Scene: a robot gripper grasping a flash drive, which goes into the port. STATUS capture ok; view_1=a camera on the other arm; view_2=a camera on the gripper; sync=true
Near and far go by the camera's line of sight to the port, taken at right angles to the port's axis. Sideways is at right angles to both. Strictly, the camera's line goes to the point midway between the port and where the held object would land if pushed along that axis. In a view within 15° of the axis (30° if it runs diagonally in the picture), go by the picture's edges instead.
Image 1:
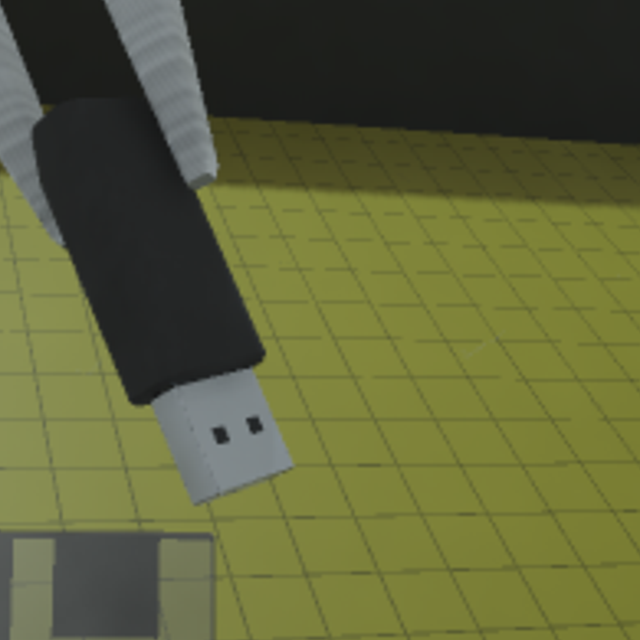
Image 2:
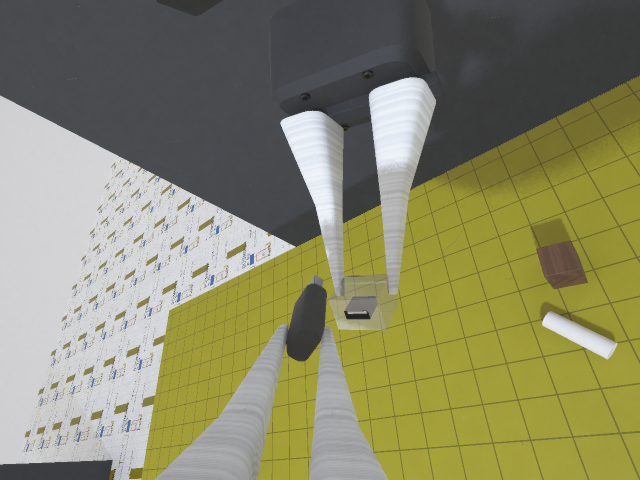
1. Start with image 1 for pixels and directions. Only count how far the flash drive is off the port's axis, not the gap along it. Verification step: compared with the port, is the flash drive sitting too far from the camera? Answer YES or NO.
NO
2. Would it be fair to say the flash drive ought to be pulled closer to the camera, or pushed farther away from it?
pushed
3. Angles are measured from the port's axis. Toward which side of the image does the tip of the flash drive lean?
Right
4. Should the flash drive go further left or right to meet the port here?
left
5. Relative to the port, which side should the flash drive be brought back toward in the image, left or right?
Left
